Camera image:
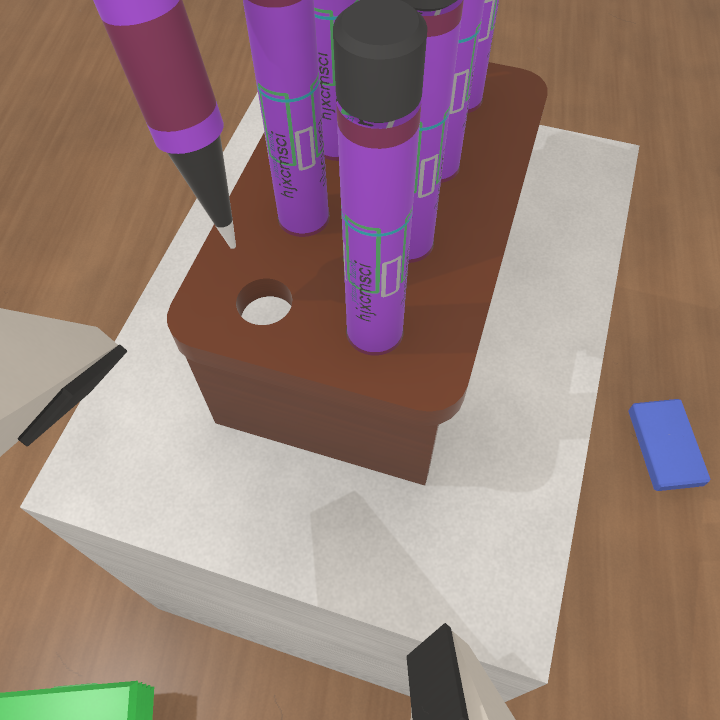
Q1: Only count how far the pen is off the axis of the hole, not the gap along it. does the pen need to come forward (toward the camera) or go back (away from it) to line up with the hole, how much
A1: forward, 1.2 mm
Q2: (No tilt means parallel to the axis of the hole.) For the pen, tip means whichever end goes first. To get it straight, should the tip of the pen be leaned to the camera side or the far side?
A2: Lean it 10° to the far side.
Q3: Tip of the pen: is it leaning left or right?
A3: Right.
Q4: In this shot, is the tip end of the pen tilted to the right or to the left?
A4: It's tilted to the right.
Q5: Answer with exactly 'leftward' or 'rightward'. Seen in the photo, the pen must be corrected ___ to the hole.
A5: rightward
